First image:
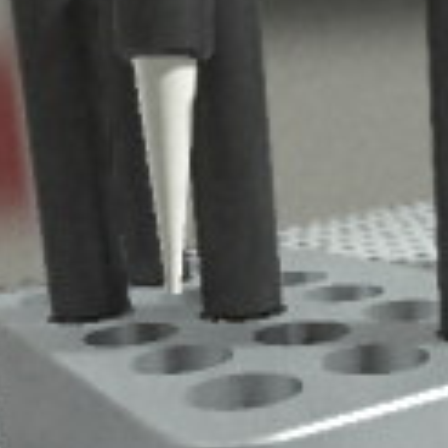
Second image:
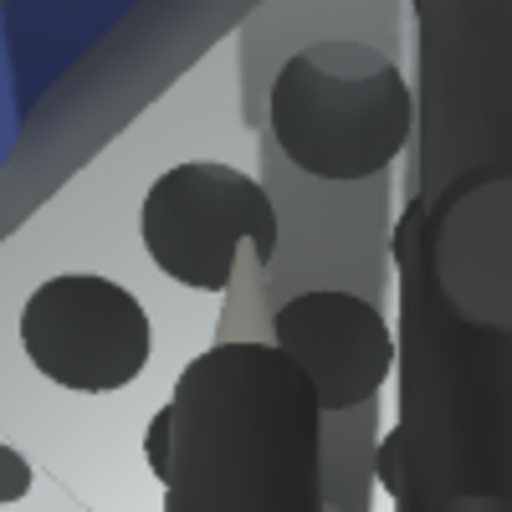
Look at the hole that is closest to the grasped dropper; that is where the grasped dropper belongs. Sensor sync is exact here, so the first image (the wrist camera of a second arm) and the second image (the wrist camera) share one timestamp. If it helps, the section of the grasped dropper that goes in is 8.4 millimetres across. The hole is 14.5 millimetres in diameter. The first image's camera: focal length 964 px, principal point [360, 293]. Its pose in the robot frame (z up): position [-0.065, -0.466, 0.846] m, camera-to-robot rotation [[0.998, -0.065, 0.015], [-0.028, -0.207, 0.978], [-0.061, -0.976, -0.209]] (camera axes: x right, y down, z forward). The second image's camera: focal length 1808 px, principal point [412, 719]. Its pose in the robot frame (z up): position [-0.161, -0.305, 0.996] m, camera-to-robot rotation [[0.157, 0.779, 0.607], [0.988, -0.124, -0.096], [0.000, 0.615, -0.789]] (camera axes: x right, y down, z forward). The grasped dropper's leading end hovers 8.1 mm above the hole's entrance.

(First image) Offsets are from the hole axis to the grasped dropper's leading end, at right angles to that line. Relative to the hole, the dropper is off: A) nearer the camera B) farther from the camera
B

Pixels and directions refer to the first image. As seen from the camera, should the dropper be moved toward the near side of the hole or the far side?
near

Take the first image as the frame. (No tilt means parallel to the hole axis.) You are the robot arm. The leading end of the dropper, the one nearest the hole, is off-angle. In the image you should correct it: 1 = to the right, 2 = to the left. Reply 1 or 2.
1

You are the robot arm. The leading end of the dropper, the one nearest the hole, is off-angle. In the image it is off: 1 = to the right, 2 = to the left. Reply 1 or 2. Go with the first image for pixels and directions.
2

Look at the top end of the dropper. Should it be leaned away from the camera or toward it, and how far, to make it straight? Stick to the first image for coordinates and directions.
Toward the camera, 3 degrees

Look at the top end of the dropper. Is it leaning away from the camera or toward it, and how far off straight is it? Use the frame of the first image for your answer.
Away from the camera, 3 degrees
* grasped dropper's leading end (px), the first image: [173, 293]
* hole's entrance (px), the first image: [180, 358]
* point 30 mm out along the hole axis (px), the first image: [157, 134]
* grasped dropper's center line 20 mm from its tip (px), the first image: [168, 147]
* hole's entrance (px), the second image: [208, 227]
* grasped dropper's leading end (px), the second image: [246, 243]
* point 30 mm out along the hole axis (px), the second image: [180, 355]
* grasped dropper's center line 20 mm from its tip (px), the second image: [245, 338]
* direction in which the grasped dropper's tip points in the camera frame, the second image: [-0.07, -0.65, 0.76]
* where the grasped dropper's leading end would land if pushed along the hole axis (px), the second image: [252, 212]
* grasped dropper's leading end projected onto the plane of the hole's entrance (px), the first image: [179, 349]

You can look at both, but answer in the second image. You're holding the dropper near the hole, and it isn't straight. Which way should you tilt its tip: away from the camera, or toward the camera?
away

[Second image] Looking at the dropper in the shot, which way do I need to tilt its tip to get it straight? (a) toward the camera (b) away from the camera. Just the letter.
b
